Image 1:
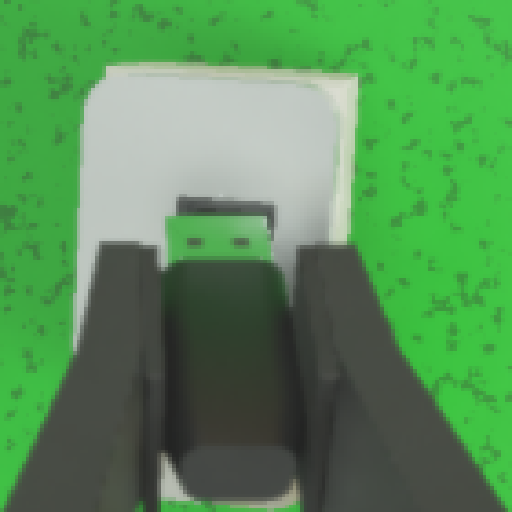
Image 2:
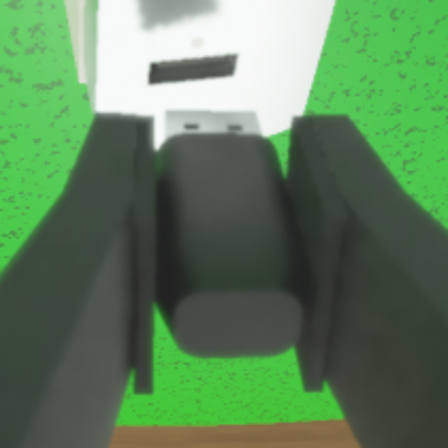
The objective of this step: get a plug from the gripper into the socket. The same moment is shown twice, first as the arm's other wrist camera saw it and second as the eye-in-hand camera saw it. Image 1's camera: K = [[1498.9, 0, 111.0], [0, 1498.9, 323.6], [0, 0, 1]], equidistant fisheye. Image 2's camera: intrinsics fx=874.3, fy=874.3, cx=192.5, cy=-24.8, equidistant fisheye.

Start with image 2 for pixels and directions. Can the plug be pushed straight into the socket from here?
No. Tilt the plug's rear end 4° to the right and 29° away from the viewer, pivoting on its tip. Then slide it straight in.
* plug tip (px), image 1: (214, 230)
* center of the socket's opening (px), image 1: (225, 219)
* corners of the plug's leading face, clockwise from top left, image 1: (164, 214), (266, 214), (263, 246), (163, 246)
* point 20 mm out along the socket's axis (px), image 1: (202, 241)
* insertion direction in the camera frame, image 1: [0.20, -0.19, 0.96]
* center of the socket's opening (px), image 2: (192, 69)
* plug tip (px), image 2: (209, 124)
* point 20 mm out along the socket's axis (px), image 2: (228, 188)
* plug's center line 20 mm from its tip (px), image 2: (220, 201)
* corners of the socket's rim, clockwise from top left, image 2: (148, 61), (239, 51), (234, 77), (146, 86)
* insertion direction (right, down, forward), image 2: [-0.22, -0.66, 0.72]
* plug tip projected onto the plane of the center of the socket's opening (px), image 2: (193, 68)
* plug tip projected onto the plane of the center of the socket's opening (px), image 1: (224, 220)
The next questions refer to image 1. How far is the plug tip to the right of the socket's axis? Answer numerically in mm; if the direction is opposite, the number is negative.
0.0
